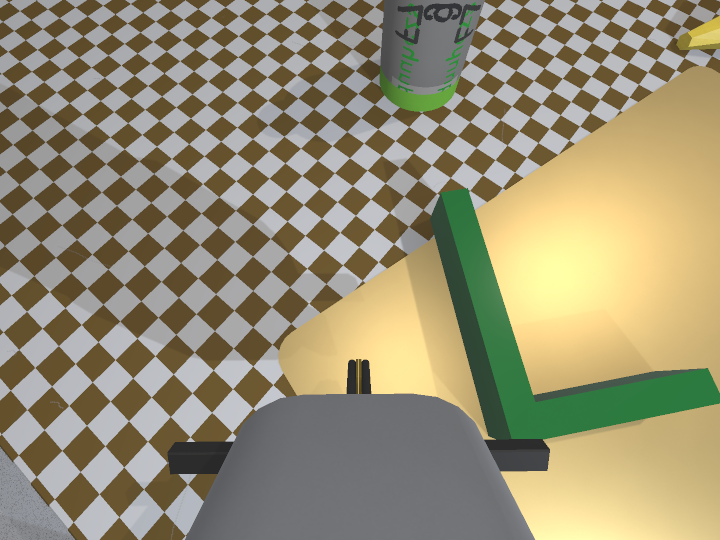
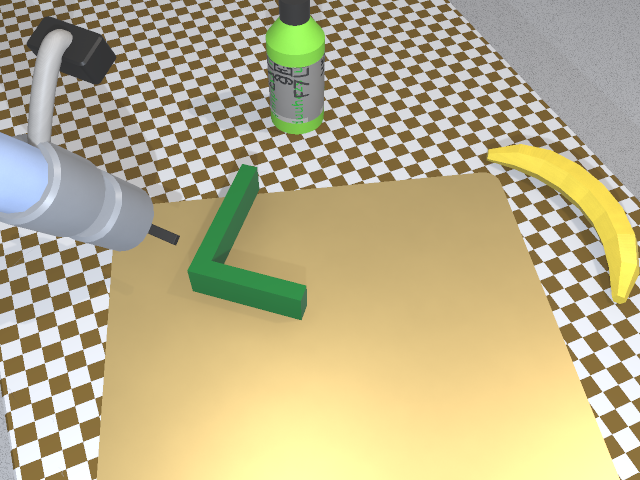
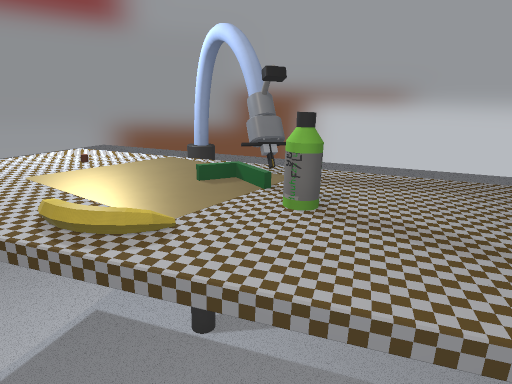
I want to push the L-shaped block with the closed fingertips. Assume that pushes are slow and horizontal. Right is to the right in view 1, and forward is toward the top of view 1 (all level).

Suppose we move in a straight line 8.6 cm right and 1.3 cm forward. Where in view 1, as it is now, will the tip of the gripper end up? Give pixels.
(532, 345)

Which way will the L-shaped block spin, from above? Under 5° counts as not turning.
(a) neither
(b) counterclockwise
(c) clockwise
a
